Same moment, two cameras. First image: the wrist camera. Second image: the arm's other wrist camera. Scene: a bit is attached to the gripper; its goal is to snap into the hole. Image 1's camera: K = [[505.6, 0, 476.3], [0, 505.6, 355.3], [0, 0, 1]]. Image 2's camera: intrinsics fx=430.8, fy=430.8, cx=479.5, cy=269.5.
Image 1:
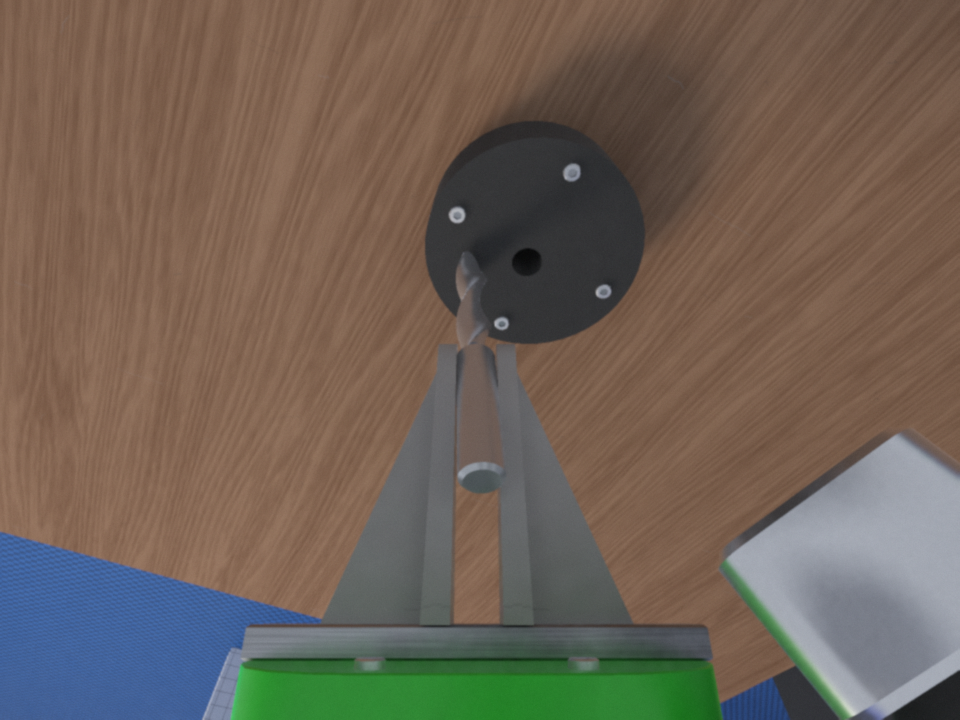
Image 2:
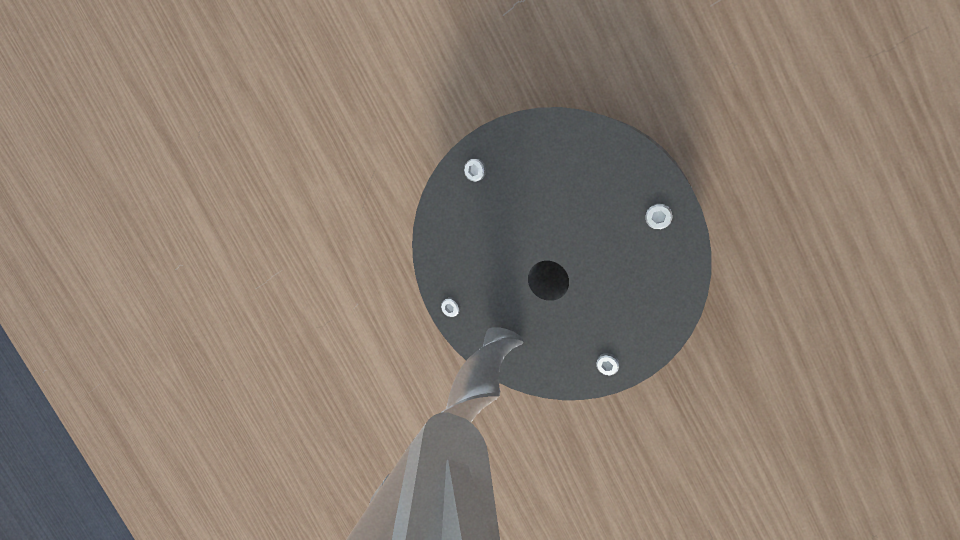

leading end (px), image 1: (470, 263)
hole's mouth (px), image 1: (527, 262)
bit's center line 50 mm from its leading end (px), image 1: (475, 363)
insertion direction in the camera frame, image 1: [0.02, -0.58, 0.82]
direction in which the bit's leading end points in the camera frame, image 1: [-0.04, -0.64, 0.77]
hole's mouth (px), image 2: (548, 280)
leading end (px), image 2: (504, 336)
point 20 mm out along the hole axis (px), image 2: (523, 311)
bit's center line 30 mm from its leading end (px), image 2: (467, 403)
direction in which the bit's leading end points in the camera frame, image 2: [0.29, -0.28, 0.91]
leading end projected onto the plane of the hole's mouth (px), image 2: (507, 333)
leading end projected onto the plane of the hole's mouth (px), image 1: (470, 261)
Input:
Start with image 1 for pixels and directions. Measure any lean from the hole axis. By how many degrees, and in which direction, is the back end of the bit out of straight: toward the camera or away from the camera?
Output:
4.9°, away from the camera
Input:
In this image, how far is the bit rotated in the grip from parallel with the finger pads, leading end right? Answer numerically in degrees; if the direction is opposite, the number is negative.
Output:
-2.0
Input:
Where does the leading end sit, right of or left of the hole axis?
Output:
left
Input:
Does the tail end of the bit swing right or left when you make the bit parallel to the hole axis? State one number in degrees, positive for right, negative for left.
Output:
-2.7
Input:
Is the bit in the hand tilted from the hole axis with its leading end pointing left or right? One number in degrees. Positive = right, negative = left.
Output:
-2.7
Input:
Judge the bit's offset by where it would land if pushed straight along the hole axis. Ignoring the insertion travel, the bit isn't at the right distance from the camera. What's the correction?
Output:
Move it farther from the camera.
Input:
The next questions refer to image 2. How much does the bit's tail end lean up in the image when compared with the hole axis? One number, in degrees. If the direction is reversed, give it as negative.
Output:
0.1
